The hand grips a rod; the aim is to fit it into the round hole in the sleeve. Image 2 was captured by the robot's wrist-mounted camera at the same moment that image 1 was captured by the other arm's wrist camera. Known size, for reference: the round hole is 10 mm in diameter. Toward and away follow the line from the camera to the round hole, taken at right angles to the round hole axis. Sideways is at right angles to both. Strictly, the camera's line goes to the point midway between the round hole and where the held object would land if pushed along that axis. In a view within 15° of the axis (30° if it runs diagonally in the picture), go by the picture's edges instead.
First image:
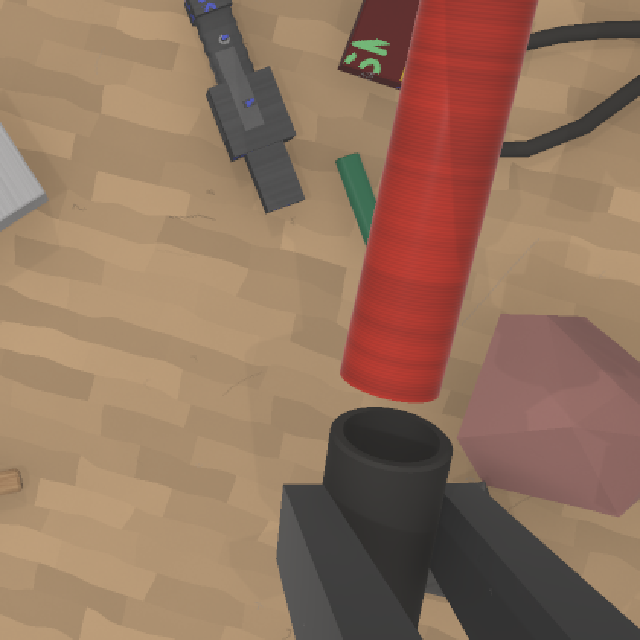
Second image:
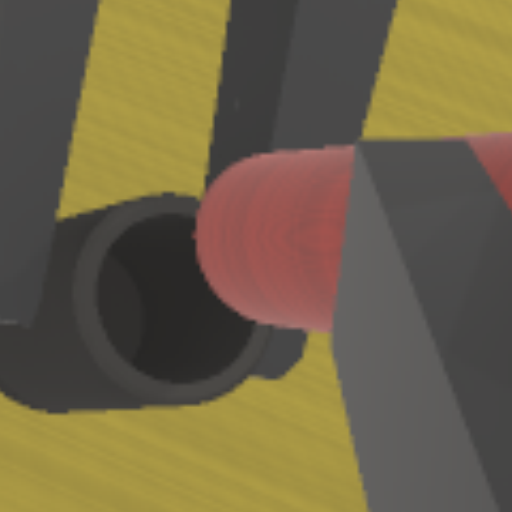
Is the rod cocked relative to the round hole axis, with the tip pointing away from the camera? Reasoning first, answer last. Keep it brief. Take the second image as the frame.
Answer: Tip at [280, 238]
10 mm back along its center line: [325, 240]
If it were straight, that would be at [346, 225]
The difference has a component of 23.9 px towards the camera
At about 17.56 px/mm, that's 23.9 / 17.56 = 1.4 mm
Its tail end leans asin(1.4 / 10) = 8° that way, so its tip points away from the camera
Answer: Yes
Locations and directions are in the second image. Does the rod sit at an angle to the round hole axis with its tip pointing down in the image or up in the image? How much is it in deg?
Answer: Up, 3°
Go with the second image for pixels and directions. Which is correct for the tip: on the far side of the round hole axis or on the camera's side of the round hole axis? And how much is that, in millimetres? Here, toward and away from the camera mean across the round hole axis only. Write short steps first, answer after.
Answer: The second image: tip at [280, 238], round hole at [176, 298]
The first image: tip at [389, 381], round hole at [391, 435]
Let g be the gap along the axis, d the offset away from the second image's camera, and s the offset downward in the second image
s ≈ -2.2 mm
In the second image it looks 6.4 mm out along the axis: 0.33 g + 0.94 d + 0.02 s = 6.4
In the first image it looks 5.3 mm out along the axis: 0.86 g - 0.37 d + 0.36 s = 5.3
Solving: g = 8.7 mm, d = 3.8 mm
Answer: Far side, 3.8 mm
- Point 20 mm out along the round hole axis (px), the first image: [419, 266]
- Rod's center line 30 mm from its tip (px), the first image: [457, 86]
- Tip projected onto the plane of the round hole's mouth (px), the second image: [227, 249]
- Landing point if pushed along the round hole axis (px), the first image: [377, 454]
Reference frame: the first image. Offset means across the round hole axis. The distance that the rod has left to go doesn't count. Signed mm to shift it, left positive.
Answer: -1.1 mm
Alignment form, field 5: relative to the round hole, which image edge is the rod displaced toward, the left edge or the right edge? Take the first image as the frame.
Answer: Left edge
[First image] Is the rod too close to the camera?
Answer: Yes.
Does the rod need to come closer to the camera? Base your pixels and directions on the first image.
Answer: No.
